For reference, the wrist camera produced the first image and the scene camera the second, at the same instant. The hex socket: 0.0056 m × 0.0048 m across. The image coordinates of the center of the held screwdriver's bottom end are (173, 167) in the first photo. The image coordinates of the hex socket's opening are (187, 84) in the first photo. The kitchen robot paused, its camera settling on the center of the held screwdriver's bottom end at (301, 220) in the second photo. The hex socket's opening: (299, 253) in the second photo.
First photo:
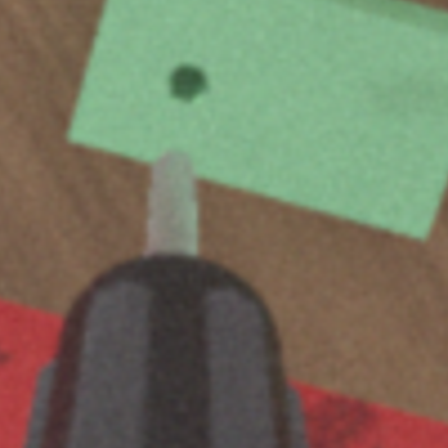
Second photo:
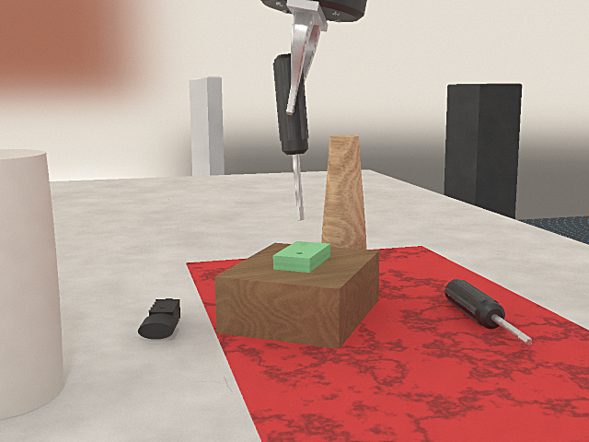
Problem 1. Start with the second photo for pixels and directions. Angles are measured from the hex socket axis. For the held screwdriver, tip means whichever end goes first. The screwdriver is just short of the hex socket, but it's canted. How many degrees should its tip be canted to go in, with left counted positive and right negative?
+4.4°
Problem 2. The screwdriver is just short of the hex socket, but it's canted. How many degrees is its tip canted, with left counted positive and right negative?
-4.4°
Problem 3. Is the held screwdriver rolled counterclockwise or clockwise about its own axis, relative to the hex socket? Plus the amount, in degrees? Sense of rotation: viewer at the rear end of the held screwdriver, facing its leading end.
Hard to tell from this view: probably between 1.0° clockwise and 28.0° counterclockwise. I'd look again from closer, or from another side.
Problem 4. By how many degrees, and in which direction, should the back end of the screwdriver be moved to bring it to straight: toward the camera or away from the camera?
3.1°, toward the camera
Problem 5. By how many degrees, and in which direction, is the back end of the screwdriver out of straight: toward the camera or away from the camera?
3.1°, away from the camera
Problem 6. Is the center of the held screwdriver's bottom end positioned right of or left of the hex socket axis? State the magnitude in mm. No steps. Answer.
right, 1 mm
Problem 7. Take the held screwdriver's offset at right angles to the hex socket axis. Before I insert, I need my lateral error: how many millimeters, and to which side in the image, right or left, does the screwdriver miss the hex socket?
1 mm, right
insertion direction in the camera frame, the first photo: [0.06, -0.32, 0.95]
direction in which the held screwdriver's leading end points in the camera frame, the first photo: [0.01, -0.24, 0.97]
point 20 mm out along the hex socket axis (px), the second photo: (299, 225)
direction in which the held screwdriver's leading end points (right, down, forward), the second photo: [0.09, 0.99, 0.13]
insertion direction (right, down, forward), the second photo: [0.01, 0.98, 0.19]
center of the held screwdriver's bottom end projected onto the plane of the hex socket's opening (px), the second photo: (301, 253)
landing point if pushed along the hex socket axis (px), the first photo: (184, 92)
